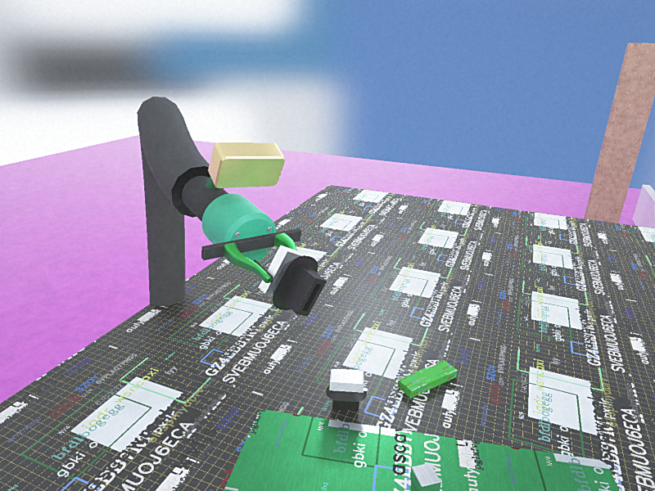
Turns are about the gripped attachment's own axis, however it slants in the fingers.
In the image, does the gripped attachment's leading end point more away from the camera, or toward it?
toward
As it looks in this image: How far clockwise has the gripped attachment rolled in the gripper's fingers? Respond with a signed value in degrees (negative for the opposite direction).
27
